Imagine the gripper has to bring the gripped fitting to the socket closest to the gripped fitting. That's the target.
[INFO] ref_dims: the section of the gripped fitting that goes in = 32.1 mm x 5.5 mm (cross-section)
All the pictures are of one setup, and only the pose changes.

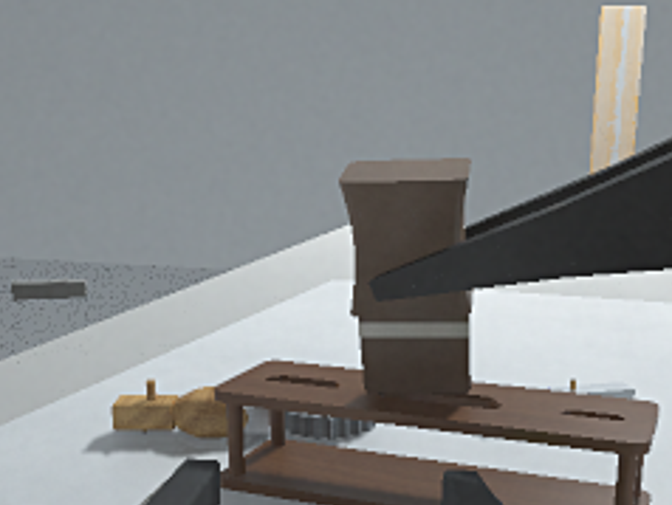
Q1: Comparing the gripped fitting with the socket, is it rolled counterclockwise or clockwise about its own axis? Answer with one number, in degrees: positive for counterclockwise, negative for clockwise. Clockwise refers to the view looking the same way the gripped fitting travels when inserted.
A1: 14
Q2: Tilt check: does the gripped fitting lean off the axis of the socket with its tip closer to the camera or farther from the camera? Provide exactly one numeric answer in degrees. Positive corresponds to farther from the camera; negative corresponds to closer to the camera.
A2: 11
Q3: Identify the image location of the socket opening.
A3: [441, 397]

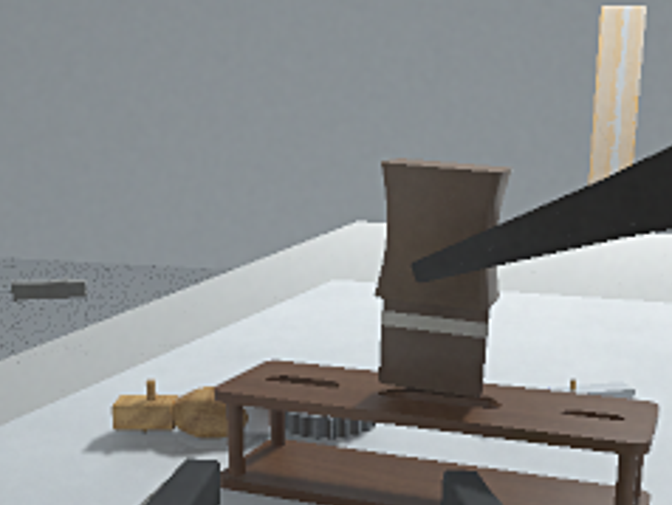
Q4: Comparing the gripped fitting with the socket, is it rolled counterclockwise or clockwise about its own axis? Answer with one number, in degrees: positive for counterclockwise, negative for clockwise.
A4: 5
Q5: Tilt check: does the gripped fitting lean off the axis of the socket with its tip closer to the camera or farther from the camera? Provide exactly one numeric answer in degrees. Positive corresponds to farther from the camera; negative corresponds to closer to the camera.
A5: 1
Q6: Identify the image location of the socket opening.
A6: [441, 397]

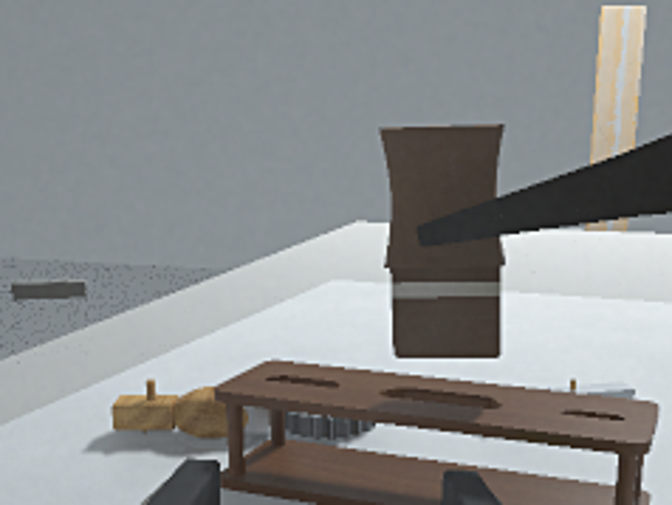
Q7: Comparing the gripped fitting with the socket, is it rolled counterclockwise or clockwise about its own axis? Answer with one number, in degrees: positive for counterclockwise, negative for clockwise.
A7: 14
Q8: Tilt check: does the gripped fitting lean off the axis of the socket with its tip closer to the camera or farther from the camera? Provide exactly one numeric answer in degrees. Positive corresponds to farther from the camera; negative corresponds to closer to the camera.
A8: 0
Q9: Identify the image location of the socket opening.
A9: [441, 397]

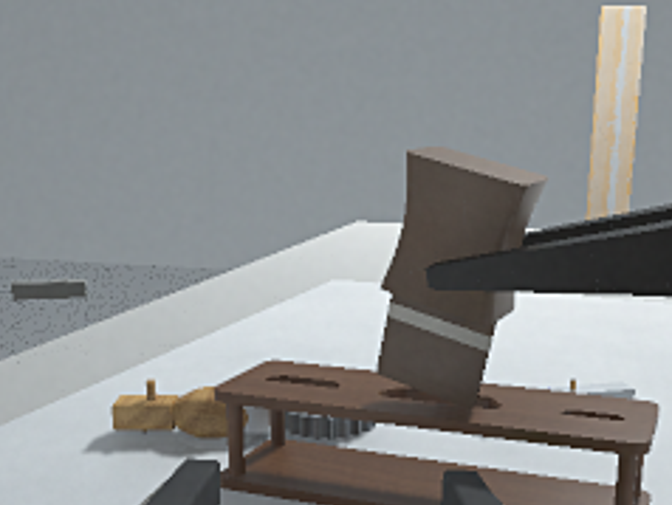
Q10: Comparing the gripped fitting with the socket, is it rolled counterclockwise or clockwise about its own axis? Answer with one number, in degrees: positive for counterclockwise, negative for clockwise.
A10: -5
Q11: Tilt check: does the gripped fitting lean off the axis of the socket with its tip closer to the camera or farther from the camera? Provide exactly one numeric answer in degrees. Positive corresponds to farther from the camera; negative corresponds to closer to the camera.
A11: 7
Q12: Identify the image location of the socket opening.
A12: [441, 397]

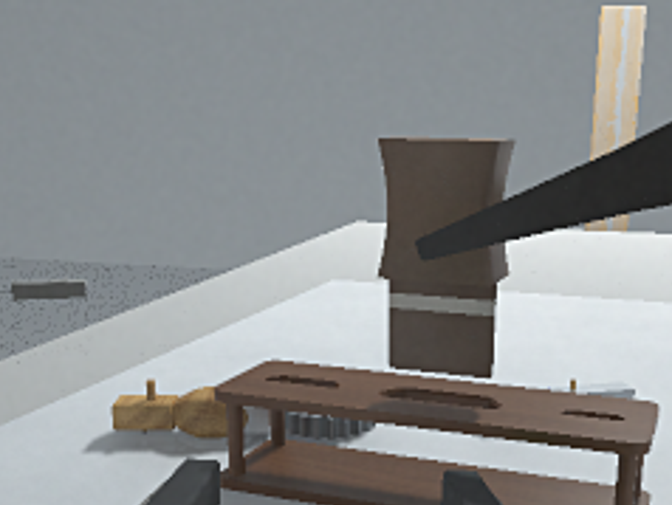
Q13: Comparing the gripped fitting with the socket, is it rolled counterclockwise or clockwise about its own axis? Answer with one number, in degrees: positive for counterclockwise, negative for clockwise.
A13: 0
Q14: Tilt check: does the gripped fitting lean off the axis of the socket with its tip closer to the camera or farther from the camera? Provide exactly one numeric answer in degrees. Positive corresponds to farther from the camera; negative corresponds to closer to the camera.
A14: 0
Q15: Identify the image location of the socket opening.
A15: [441, 397]

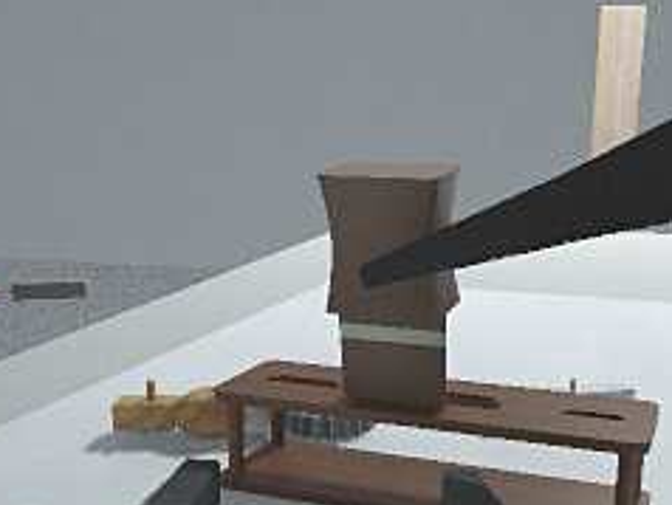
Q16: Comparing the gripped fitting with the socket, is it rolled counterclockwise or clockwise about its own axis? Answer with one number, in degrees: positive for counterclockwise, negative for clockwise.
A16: 0
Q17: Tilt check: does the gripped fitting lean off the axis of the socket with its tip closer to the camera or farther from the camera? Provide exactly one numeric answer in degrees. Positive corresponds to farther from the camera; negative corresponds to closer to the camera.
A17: 6
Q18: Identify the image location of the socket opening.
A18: [441, 397]

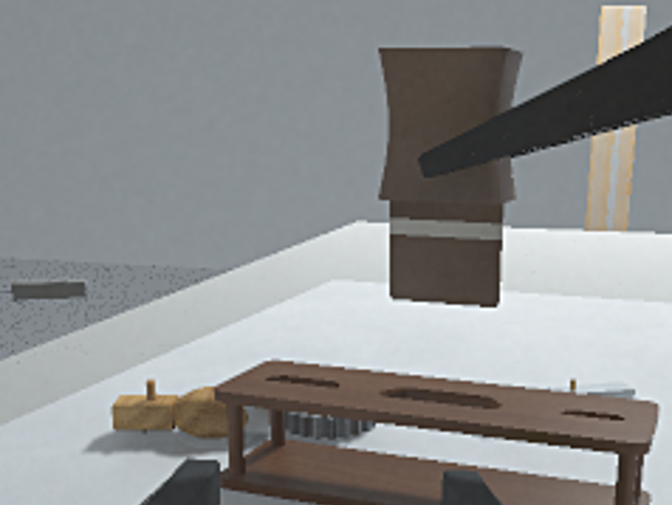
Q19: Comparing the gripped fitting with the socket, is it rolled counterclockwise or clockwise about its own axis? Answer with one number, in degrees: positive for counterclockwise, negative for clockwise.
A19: 0
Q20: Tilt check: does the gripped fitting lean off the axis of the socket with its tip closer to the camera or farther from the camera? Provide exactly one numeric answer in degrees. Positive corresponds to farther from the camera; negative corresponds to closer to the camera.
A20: 0
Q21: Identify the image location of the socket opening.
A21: [441, 397]

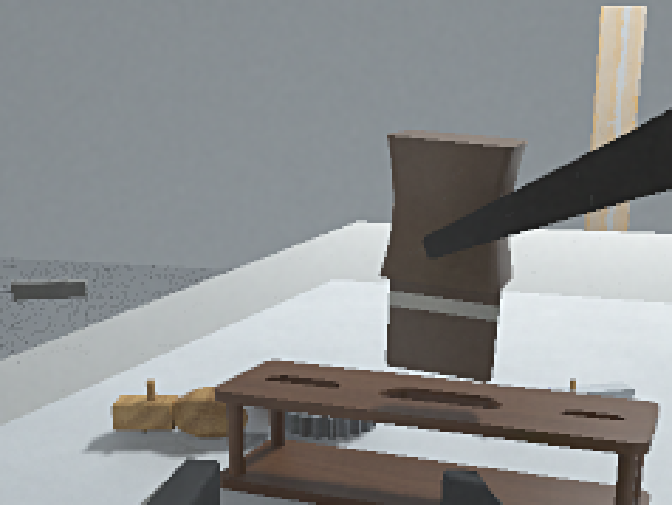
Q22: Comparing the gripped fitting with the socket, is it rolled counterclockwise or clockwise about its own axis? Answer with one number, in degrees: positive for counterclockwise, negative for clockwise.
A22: 2
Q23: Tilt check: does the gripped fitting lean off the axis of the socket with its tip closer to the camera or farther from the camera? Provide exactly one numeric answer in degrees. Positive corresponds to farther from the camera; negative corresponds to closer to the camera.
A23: 4
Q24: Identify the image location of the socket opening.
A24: [441, 397]
